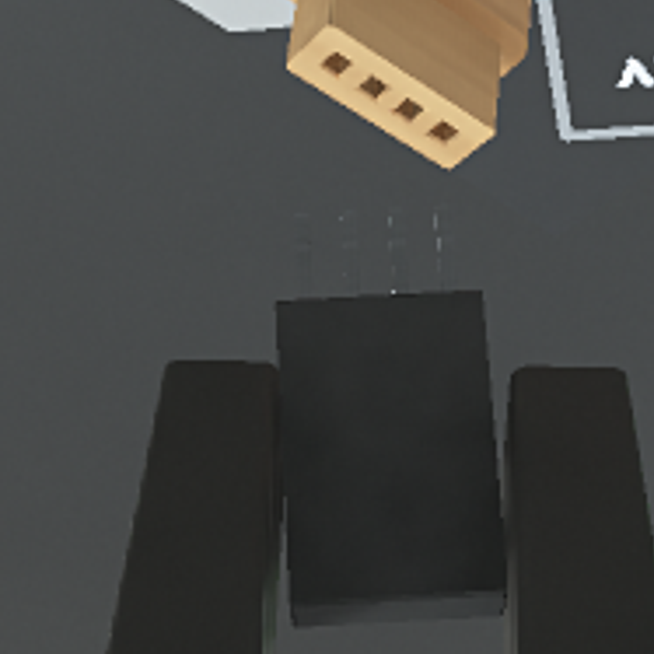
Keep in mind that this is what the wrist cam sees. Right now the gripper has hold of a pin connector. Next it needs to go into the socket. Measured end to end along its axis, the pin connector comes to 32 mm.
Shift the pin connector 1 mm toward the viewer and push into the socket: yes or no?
No. Swing the pin connector's tail end 9 deg to the left and 8 deg toward the viewer, pivoting on its tip. Twist it 38 deg clockwise, as seen from its tail end. Then make that move, and slide it straight in.
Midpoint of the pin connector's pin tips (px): (372, 213)
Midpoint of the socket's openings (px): (391, 100)
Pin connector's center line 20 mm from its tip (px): (388, 454)
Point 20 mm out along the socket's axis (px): (366, 305)
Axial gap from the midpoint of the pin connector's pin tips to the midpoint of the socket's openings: 11 mm
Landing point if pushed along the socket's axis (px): (385, 105)
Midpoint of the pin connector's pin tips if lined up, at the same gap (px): (378, 208)
